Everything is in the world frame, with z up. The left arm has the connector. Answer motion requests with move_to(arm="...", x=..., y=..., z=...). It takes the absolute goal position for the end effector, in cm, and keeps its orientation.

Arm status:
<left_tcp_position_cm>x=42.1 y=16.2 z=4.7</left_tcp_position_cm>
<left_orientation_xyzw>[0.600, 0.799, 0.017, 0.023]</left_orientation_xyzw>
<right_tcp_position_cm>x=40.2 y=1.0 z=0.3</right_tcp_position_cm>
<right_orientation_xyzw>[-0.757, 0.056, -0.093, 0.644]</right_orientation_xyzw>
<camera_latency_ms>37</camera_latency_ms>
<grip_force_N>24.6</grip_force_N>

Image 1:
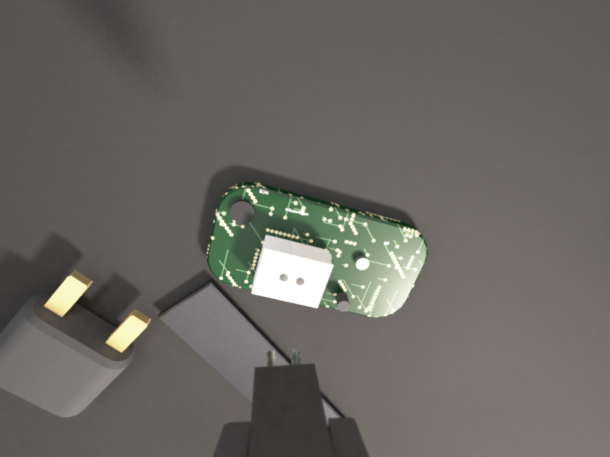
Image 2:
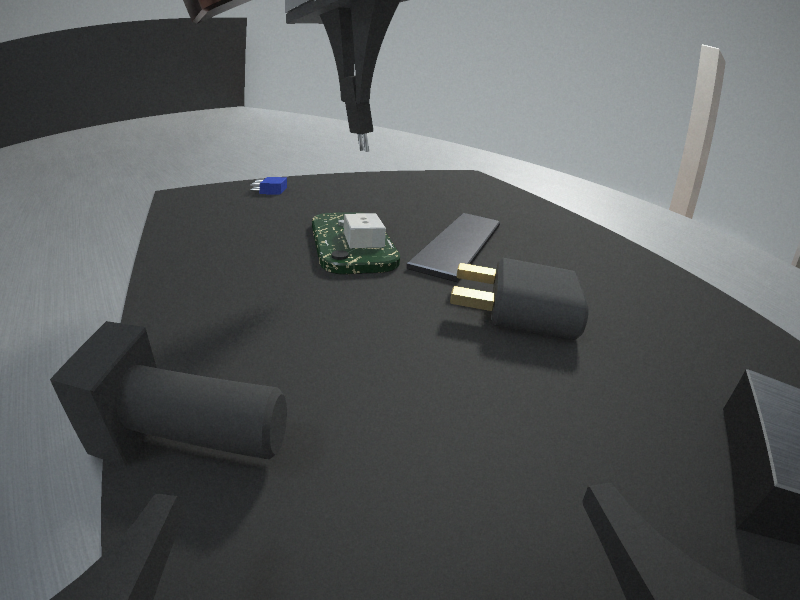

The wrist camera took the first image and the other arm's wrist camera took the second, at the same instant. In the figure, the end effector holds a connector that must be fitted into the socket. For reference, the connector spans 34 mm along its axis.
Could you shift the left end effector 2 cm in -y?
move_to(arm="left", x=42.1, y=14.2, z=4.7)
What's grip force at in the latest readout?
24.6 N
